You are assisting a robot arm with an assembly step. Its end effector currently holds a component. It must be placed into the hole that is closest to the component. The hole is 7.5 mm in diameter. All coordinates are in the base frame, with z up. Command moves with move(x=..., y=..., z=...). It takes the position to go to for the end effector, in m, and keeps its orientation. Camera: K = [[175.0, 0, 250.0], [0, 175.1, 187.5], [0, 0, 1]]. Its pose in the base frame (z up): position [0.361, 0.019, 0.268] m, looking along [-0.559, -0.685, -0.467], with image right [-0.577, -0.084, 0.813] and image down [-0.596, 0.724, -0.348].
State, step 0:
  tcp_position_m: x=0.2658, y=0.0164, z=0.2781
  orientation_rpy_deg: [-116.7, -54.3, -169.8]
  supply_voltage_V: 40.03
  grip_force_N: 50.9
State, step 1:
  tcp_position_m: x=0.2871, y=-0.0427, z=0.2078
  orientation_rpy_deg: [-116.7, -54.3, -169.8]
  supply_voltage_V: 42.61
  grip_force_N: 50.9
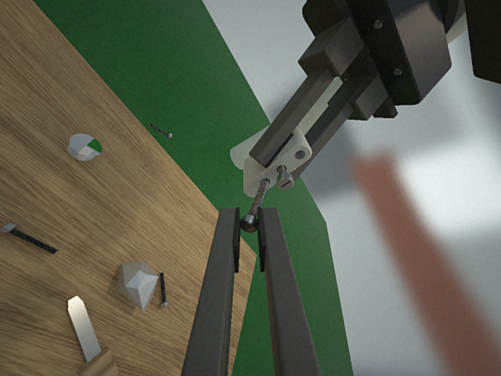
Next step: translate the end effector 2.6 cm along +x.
move(x=0.3131, y=-0.0427, z=0.2078)

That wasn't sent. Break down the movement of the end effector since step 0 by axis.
x=0.0213, y=-0.0591, z=-0.0703

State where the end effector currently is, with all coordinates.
x=0.2871, y=-0.0427, z=0.2078
